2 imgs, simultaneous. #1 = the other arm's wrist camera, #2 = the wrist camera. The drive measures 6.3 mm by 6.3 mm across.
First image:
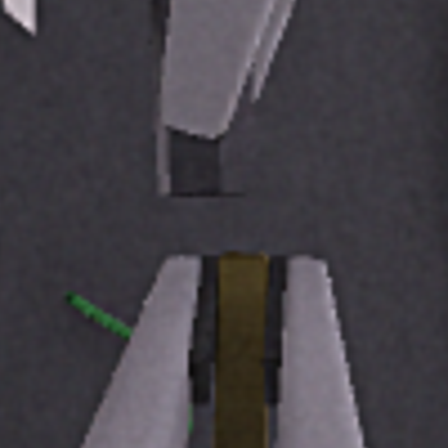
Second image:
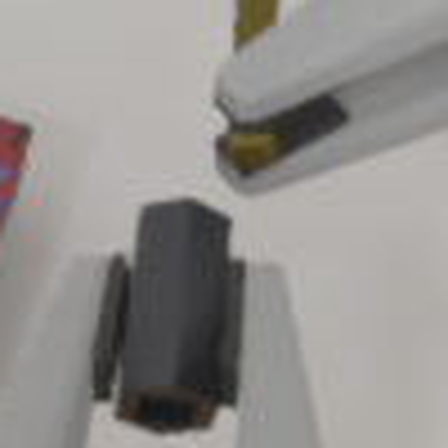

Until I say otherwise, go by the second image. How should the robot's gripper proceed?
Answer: Tilt the held adapter's tail end 4 deg nearer to the camera, pivoting on its leading end. Roll it 10 deg anticlockwise, as seen from its tail end. Move the held adapter 8.1 mm to the right and 5.8 mm nearer to the camera. Then slide it straight on.
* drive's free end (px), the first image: (244, 252)
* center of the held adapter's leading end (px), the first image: (208, 194)
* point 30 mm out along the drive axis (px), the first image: (249, 13)
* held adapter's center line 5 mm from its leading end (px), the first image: (206, 157)
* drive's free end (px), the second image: (250, 156)
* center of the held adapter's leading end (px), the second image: (183, 224)
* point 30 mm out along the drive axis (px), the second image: (241, 352)
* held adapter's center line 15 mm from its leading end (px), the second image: (173, 325)
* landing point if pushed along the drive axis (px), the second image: (187, 181)
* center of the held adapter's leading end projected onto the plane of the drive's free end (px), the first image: (207, 250)
